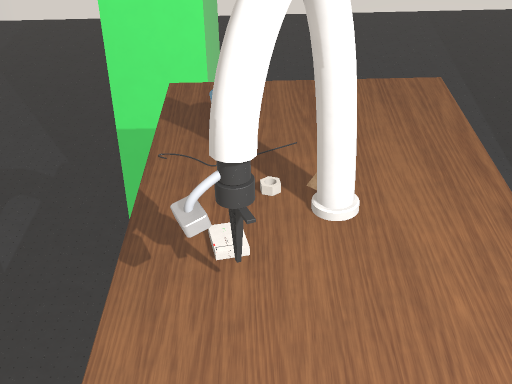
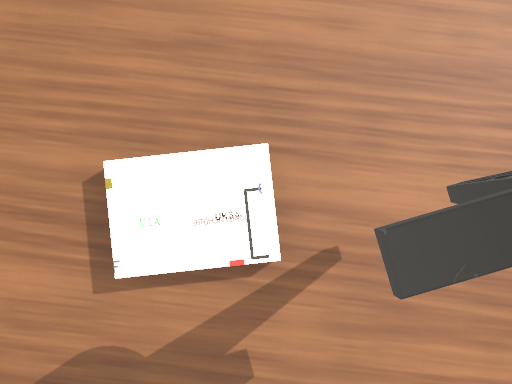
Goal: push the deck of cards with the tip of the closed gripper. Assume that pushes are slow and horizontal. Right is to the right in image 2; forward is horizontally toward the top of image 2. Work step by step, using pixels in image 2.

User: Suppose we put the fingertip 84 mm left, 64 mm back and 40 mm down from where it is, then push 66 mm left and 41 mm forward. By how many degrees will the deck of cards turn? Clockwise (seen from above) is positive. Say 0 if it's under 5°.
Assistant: Center of mass: [193, 210]
Path: [261, 319] to [133, 238]
Looking along the push, its line passes 28 mm left of the center of mass.
Pushing on the left turns it clockwise.
Answer: 25
